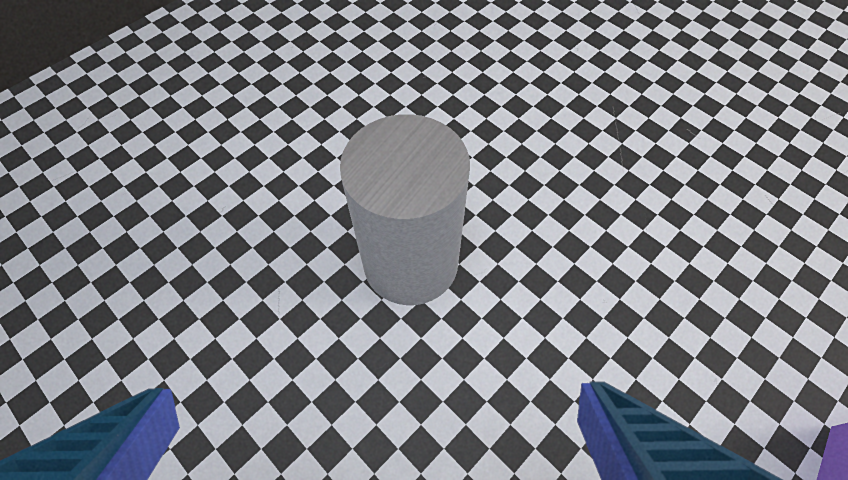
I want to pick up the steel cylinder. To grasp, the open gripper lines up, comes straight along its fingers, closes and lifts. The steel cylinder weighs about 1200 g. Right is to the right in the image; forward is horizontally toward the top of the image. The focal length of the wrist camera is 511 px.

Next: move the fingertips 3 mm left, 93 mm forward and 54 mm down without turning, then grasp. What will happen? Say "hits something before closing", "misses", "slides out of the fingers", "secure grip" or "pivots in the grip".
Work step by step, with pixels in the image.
Open fingertips: (282, 190) and (500, 187)
Their height above the table: 68 mm
Way in: clear.
The fingers overlap it by 26 mm from their tips.
Width at the pads: 48 mm
Once gripped, the pads press on it head-on.
Weight: about 1200 g
Center of mass: (408, 219)
The pads can hold that.
Answer: secure grip

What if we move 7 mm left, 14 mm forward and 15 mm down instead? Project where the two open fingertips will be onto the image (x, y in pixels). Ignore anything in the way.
(187, 361) and (527, 356)

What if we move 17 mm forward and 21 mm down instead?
(225, 356) and (548, 351)

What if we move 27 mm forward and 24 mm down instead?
(235, 326) and (542, 321)

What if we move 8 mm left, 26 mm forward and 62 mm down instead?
(247, 364) and (496, 360)

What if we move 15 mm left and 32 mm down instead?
(170, 431) and (491, 426)

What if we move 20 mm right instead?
(270, 407) and (672, 401)

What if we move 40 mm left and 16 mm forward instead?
(16, 336) and (392, 331)

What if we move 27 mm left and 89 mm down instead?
(207, 455) and (441, 452)
